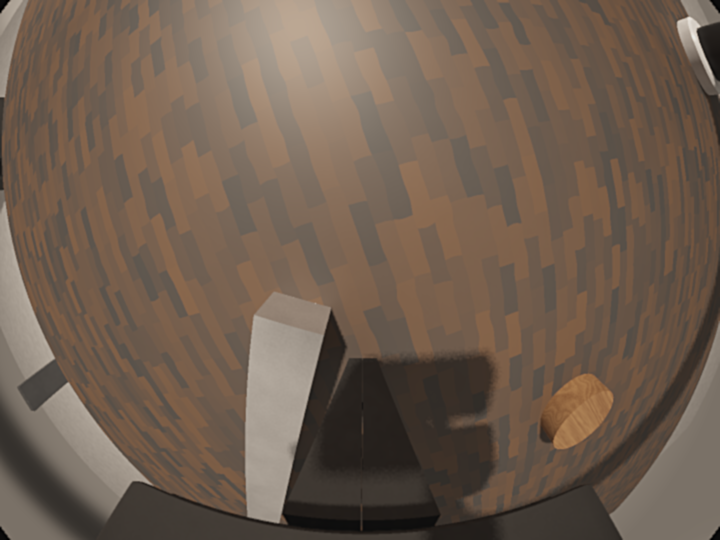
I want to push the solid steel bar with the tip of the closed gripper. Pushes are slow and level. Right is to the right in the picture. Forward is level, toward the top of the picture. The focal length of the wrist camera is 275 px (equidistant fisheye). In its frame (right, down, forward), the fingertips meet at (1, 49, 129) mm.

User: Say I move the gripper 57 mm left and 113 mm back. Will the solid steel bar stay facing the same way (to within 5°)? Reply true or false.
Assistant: true
